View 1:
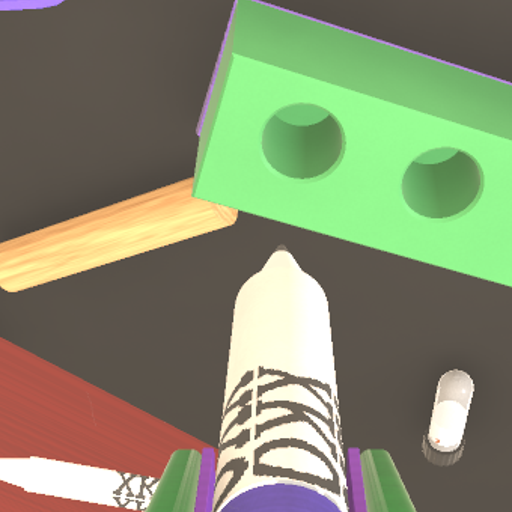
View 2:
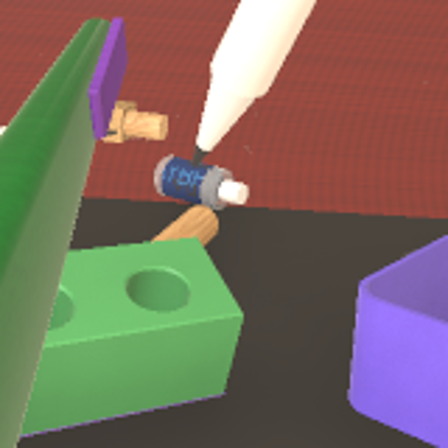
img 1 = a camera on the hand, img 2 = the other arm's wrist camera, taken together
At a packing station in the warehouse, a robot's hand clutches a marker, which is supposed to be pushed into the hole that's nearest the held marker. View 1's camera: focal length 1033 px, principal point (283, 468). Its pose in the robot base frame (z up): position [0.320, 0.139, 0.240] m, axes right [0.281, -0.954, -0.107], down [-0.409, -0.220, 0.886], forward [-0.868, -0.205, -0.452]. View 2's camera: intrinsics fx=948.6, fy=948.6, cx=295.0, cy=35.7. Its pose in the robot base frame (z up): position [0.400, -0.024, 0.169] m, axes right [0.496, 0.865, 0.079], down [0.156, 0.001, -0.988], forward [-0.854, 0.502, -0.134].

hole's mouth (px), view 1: (301, 144)
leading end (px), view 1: (281, 248)
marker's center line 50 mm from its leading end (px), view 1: (281, 330)
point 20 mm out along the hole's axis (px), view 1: (301, 184)
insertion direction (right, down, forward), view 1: [0.02, -0.72, 0.70]
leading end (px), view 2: (194, 165)
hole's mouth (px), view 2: (158, 287)
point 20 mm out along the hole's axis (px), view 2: (169, 239)
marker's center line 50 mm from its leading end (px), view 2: (252, 51)
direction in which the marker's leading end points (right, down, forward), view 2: [-0.40, 0.74, 0.55]
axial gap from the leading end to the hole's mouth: 47 mm
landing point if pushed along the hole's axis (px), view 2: (168, 282)
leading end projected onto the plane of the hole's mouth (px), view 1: (284, 146)
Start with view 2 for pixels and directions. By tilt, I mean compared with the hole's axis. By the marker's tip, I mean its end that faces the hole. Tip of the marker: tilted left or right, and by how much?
Left by 11°
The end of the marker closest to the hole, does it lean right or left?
It leans left.
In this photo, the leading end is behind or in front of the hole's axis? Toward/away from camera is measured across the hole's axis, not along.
behind
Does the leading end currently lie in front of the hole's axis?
no
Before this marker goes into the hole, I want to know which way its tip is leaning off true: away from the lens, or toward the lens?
Away from the lens
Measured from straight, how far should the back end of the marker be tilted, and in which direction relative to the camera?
12°, away from the camera
